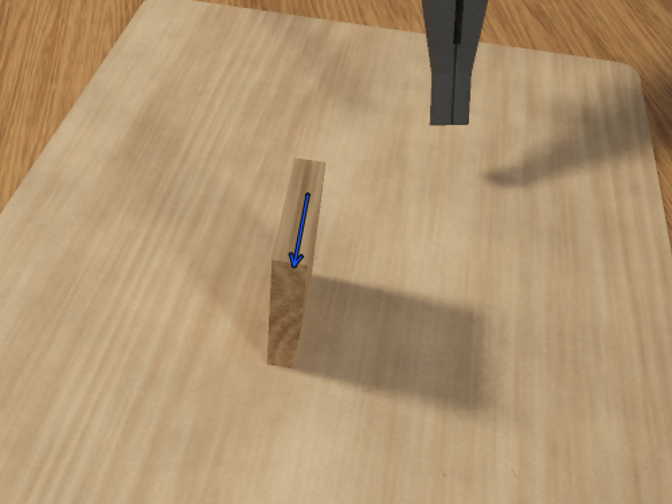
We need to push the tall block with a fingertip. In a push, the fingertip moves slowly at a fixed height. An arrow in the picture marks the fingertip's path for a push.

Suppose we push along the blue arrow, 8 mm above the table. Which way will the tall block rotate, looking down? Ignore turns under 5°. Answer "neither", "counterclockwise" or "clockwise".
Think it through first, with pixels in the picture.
The push goes from (307, 194) to (294, 265).
In the picture, it goes mostly down.
The center of mass is at (295, 268). Projected to the push's height, it's at (291, 306).
The push's line passes through the center of mass.
Pushing down, through the center of mass, slides it with almost no turn.
Answer: neither
